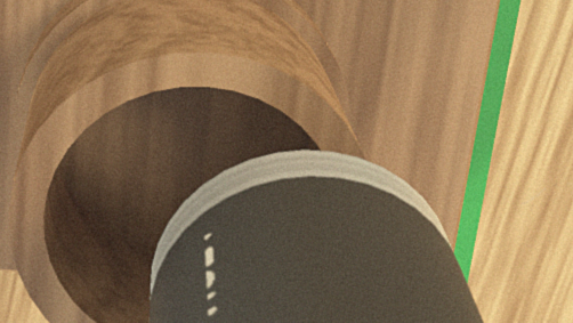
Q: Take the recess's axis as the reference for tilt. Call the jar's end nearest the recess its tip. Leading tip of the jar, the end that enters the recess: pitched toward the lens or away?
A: Toward the lens

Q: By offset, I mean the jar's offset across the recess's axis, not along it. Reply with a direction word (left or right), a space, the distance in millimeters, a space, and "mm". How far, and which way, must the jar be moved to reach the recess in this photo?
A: left 11.1 mm

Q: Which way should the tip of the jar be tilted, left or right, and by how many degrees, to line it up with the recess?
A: Left, 3 degrees

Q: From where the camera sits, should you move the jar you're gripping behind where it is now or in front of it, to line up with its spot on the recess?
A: In front
